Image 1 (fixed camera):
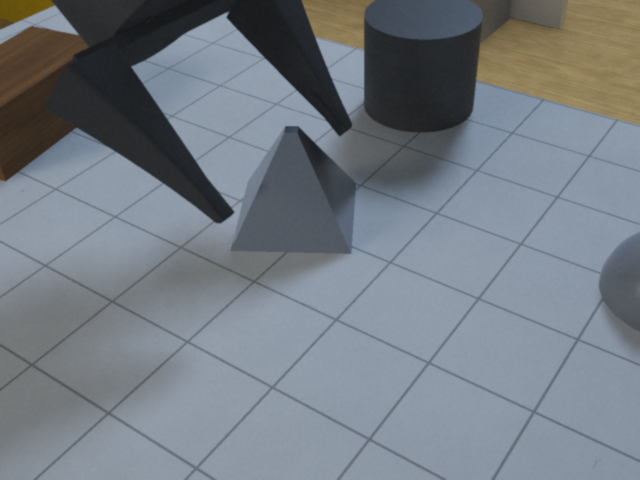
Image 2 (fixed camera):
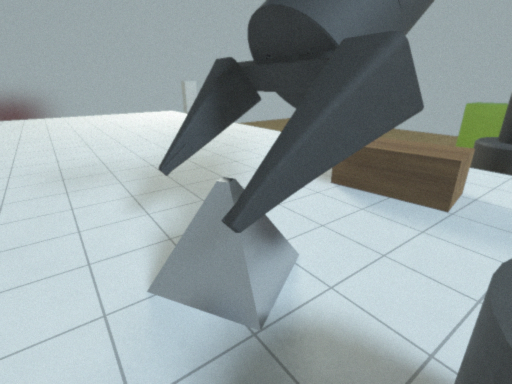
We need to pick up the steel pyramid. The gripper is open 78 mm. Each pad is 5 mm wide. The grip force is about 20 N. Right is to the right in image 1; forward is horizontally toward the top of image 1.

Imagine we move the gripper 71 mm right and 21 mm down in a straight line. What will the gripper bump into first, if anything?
Nothing
